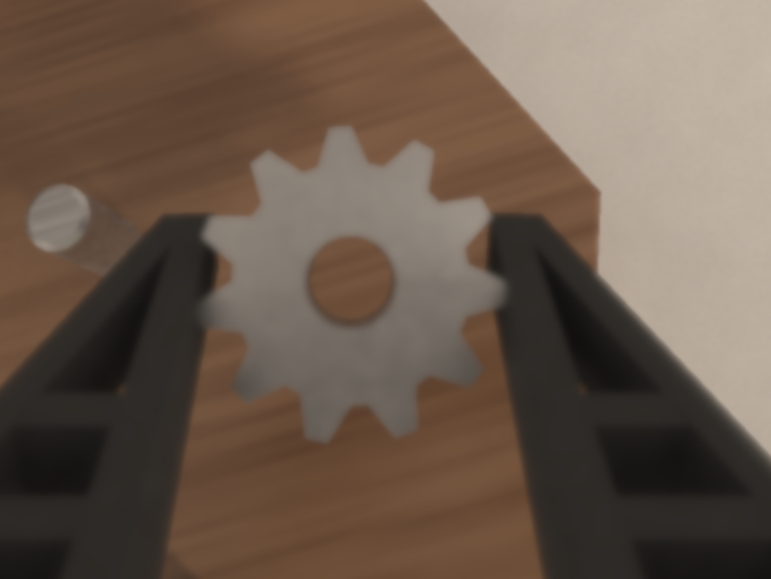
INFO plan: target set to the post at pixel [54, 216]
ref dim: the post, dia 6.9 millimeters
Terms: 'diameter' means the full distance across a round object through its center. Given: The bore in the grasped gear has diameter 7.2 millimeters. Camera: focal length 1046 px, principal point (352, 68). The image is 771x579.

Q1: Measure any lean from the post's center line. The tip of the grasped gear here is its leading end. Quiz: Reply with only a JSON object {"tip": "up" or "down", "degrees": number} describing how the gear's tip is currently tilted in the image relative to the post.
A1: {"tip": "up", "degrees": 11}

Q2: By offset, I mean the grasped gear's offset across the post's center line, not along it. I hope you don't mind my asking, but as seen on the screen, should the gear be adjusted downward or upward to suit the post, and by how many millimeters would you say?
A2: Upward, 8.0 mm

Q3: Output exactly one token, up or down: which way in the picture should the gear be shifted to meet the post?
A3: up

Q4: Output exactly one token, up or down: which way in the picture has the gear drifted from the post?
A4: down

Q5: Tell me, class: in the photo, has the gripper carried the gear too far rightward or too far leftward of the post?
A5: It has carried it too far rightward.

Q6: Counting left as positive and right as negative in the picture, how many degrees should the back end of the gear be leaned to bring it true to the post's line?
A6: 7°

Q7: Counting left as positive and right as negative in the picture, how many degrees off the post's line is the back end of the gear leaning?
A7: -7°
